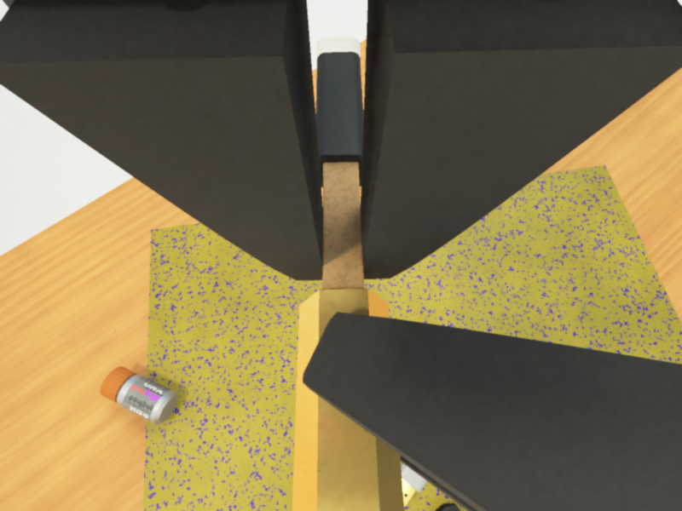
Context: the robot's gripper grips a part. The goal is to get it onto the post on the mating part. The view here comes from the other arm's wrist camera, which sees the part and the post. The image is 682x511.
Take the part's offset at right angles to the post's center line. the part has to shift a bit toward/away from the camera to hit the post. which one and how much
away, 2.3 mm
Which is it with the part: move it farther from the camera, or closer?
Move it farther from the camera, 2.3 mm.
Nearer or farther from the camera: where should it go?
farther
